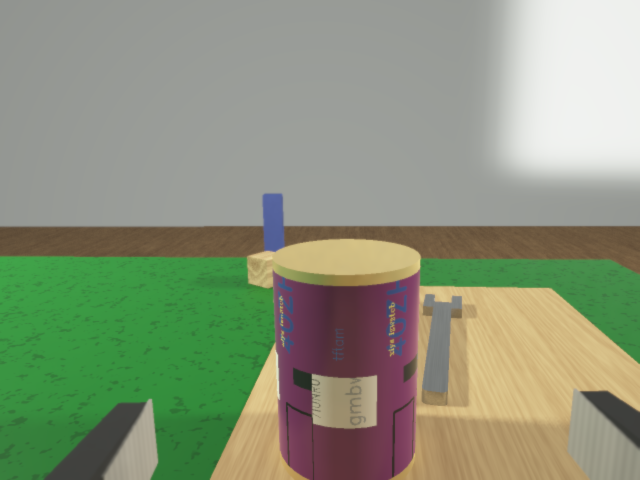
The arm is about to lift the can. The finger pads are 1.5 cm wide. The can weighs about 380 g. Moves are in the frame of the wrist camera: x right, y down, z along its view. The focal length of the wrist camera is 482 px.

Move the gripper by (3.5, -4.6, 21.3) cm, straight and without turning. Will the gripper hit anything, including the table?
Yes.

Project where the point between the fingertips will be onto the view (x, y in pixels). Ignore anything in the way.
(387, 230)

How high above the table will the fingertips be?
10.8 cm

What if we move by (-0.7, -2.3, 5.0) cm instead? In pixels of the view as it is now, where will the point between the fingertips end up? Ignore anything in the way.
(328, 292)

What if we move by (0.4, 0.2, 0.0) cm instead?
(384, 434)

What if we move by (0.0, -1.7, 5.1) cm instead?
(349, 311)

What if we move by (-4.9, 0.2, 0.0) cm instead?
(136, 434)

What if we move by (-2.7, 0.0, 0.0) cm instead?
(236, 425)

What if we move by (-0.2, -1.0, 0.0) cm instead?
(352, 380)

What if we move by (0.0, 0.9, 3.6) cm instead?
(352, 407)
